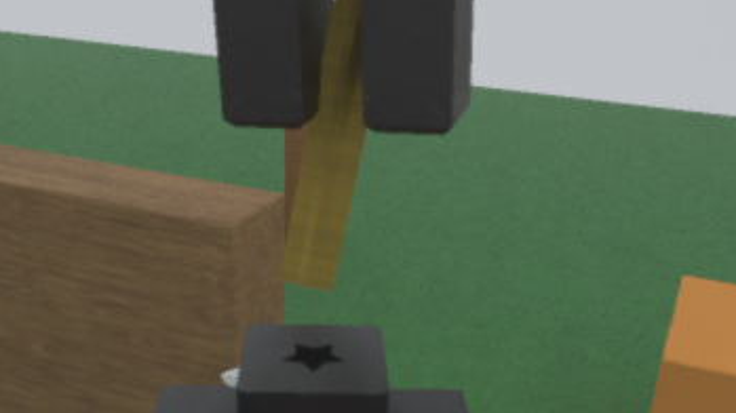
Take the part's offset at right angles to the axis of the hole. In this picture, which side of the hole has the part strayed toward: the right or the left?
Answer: It has strayed toward the left.
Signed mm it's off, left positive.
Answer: 1.1 mm
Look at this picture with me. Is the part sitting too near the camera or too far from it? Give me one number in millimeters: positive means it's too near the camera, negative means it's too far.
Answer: -13.7 mm
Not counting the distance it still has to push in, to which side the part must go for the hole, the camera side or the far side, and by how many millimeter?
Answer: To the camera side, 13.7 mm.
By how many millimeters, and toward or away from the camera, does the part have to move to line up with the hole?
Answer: 13.7 mm toward the camera.
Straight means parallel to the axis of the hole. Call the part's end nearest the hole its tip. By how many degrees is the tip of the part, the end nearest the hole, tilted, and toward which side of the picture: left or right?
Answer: 11° to the left
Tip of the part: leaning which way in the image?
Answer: Left
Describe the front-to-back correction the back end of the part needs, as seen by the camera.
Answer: Leaning toward the camera
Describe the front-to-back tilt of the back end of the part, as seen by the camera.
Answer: Leaning away from the camera
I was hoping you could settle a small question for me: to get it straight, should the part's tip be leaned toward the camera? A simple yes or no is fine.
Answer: No
